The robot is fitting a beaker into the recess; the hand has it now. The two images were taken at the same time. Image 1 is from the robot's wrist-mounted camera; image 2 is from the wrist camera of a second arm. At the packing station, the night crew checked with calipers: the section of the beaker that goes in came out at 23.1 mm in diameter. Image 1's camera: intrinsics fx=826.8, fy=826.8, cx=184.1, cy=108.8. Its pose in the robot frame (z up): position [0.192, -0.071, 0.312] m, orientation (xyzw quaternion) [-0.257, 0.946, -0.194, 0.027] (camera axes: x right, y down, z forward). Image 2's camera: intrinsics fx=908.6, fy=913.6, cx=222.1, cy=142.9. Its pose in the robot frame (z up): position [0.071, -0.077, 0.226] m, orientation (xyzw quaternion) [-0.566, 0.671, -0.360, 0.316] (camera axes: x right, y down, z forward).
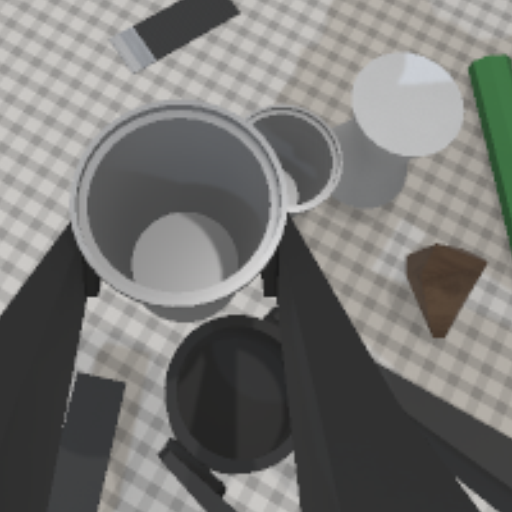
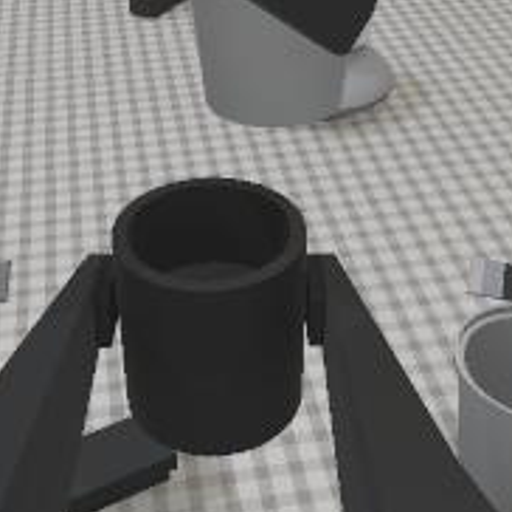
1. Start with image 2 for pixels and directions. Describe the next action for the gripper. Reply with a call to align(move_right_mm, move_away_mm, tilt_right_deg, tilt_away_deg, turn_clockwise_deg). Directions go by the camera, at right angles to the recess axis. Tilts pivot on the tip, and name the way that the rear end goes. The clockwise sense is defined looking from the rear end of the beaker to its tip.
align(-10.8, -23.2, 0, -2, 0)
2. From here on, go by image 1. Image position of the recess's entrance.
(239, 391)
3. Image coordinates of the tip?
(185, 264)
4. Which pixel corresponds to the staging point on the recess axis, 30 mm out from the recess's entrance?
(251, 373)
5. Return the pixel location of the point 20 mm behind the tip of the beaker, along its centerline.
(182, 234)
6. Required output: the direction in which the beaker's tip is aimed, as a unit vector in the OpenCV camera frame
[0.03, 0.43, 0.90]
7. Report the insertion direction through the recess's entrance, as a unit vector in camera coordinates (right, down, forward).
[0.00, 0.41, 0.91]
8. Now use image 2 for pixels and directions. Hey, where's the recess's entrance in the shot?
(208, 229)
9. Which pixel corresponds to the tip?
(273, 97)
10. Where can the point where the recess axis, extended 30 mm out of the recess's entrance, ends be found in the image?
(202, 49)
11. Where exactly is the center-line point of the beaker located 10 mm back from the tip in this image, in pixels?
(273, 42)
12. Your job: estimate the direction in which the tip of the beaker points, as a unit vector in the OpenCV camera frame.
[0.02, 0.89, 0.46]
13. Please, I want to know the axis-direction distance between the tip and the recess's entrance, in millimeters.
10.7 mm
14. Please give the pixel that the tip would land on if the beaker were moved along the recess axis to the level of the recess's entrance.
(273, 152)
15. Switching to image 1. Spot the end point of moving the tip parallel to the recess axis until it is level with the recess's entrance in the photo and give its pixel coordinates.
(185, 276)
